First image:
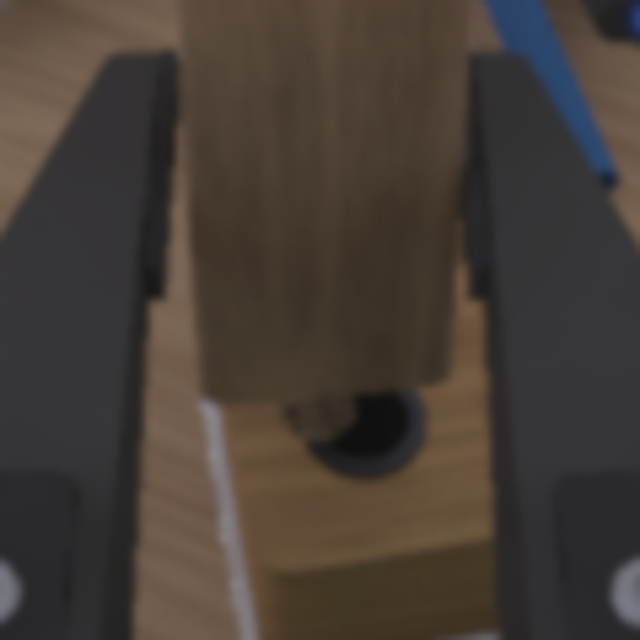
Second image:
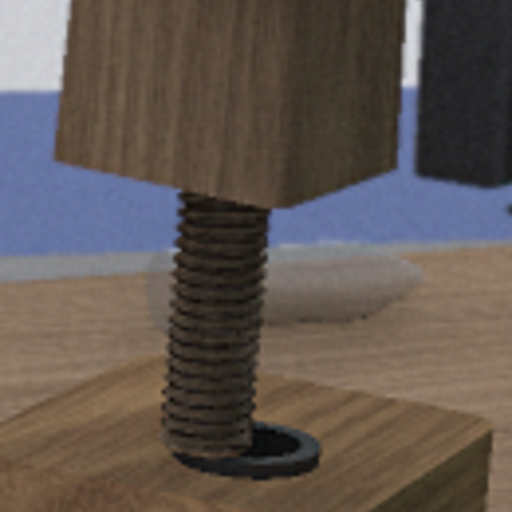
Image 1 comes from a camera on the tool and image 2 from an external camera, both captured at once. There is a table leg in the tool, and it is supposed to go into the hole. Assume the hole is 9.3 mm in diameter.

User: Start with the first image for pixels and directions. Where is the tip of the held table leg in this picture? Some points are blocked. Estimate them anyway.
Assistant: (316, 407)
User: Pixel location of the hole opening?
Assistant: (364, 418)
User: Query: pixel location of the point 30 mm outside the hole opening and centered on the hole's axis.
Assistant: (374, 259)
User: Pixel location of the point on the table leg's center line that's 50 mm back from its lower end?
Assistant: (314, 114)
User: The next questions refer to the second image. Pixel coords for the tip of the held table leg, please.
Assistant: (205, 444)
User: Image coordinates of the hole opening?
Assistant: (247, 441)
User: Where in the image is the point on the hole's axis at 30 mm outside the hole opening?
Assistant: (272, 91)
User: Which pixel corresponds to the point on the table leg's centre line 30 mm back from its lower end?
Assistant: (234, 90)
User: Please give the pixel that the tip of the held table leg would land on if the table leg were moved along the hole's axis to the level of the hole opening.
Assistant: (204, 450)
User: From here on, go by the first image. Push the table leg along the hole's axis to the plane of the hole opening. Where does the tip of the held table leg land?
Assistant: (316, 409)
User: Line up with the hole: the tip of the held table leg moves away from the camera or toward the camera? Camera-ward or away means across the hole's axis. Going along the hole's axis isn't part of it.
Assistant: toward
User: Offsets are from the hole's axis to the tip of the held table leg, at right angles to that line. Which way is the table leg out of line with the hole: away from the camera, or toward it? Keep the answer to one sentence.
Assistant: It is out of line away from the camera.
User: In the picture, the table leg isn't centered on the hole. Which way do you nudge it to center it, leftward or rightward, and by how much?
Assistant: Rightward, 5 mm
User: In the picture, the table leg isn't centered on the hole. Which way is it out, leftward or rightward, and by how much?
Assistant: Leftward, 5 mm
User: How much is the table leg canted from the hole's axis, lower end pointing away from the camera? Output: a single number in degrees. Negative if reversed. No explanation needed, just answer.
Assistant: +1
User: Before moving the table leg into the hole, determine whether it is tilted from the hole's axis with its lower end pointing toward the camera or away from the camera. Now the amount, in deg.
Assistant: away, 1 deg
